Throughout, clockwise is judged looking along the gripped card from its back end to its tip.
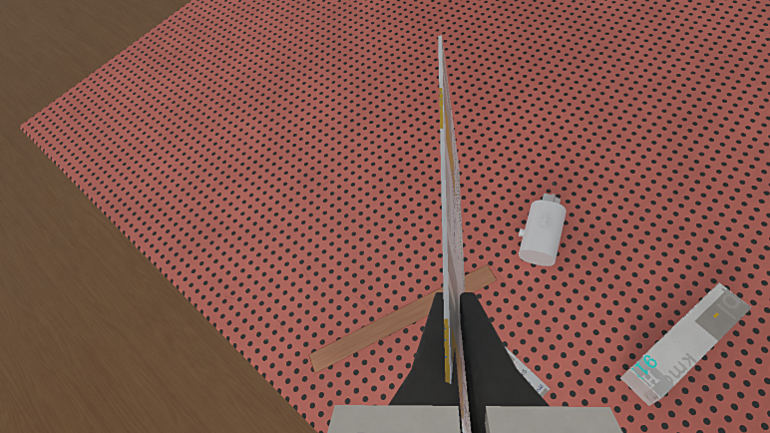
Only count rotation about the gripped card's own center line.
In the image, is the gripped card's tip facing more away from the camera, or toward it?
Away
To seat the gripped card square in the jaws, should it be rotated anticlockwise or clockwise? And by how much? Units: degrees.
Clockwise, 8°
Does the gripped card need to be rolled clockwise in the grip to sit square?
Yes
